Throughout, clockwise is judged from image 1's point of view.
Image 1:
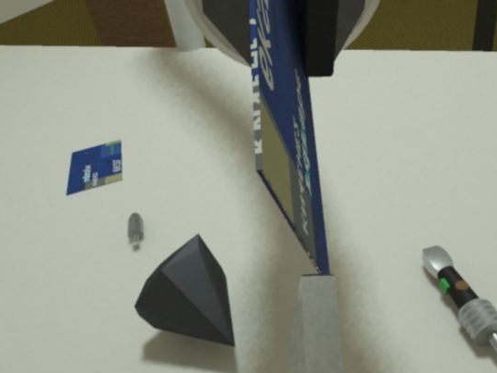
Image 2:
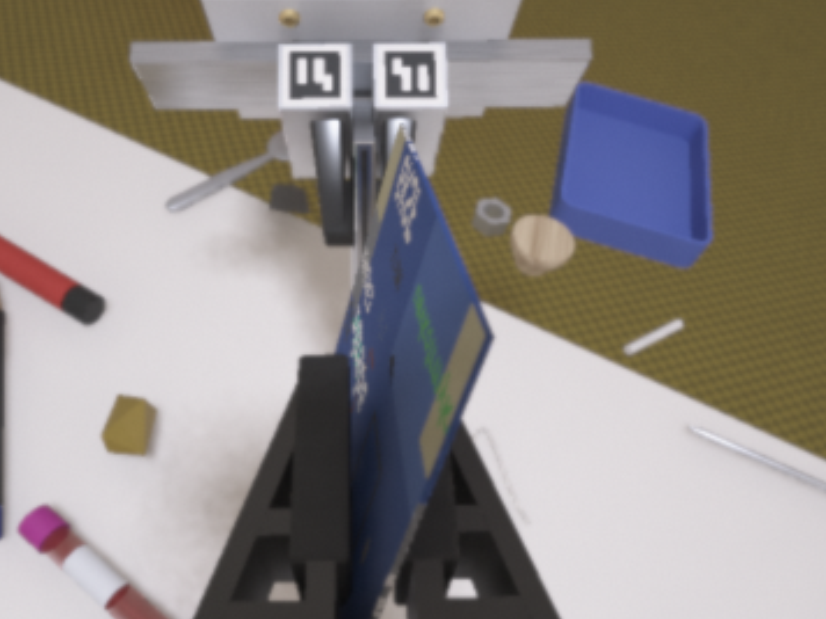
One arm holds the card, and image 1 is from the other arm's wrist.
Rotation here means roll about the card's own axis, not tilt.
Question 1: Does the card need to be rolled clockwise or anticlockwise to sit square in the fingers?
clockwise

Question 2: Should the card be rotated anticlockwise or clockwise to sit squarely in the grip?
clockwise
